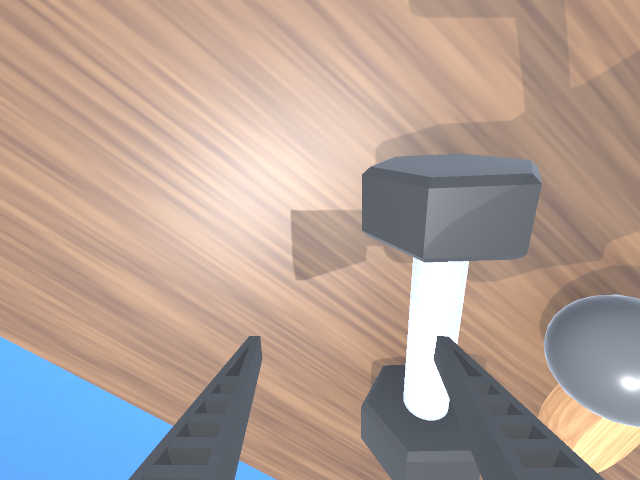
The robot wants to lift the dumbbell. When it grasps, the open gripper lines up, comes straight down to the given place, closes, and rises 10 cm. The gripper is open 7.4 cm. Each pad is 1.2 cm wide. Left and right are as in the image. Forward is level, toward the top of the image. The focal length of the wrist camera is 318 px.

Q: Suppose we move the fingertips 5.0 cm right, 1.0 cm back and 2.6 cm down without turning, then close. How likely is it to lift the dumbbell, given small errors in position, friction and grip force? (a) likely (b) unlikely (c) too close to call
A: a
